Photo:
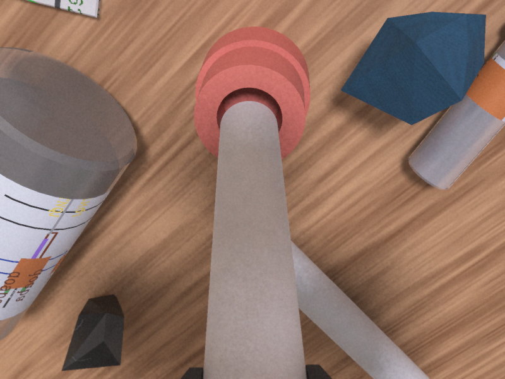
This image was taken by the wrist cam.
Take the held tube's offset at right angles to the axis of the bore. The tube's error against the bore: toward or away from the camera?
Away

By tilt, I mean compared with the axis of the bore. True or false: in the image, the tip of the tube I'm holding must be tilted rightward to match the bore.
True
